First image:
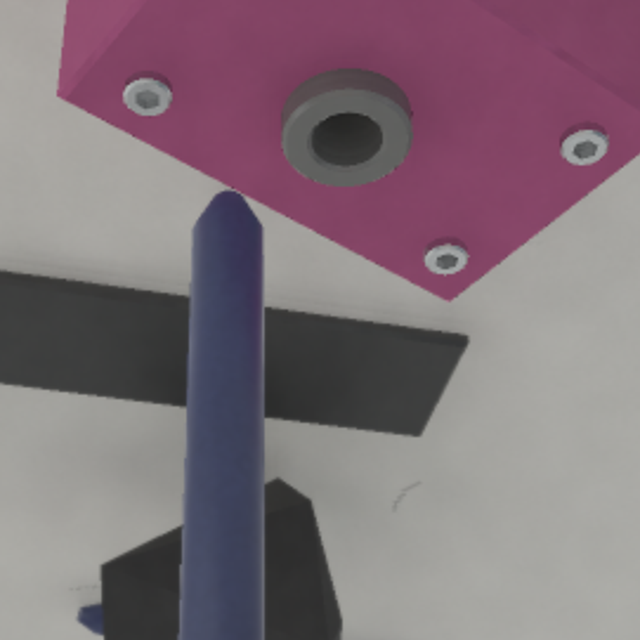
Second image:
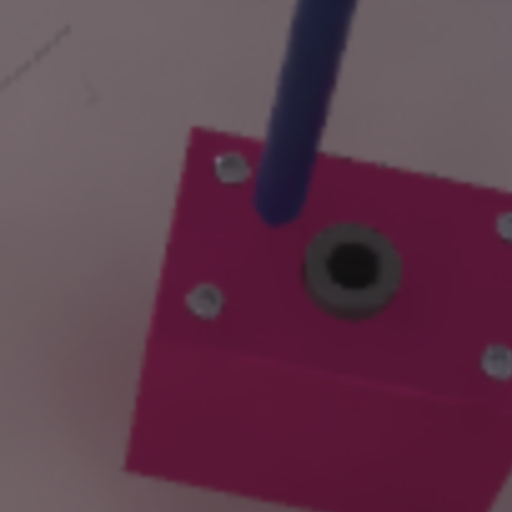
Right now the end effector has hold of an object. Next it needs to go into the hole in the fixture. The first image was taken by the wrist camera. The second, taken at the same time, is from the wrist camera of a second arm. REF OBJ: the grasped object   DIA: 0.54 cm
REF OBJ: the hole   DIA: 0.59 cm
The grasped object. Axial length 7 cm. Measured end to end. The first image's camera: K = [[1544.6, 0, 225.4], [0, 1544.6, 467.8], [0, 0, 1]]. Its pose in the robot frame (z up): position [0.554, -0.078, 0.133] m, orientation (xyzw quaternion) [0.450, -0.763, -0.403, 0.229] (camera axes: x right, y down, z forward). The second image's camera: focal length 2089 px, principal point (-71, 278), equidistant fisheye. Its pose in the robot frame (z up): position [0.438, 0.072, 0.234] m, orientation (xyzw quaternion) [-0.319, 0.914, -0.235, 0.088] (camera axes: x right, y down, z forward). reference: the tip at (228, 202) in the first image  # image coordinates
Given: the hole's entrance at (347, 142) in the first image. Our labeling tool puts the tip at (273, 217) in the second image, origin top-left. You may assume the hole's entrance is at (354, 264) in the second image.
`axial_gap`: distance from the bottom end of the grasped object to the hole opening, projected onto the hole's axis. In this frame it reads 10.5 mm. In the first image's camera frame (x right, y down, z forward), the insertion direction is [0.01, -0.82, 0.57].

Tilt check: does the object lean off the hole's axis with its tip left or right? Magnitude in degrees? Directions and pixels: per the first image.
0 deg

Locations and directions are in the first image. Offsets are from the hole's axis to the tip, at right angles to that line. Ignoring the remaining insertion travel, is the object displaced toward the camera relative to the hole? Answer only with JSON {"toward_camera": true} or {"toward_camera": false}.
{"toward_camera": true}

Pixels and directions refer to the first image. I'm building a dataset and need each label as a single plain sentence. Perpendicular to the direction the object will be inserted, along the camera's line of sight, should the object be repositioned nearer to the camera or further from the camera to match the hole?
It should be repositioned further from the camera.
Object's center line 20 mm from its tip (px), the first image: (225, 410)
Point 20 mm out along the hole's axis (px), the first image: (355, 329)
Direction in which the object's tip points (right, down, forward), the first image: [0.01, -0.82, 0.57]
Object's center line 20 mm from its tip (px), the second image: (300, 109)
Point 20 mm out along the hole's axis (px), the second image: (386, 165)
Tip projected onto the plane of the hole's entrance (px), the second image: (261, 266)
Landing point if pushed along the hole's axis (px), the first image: (230, 108)
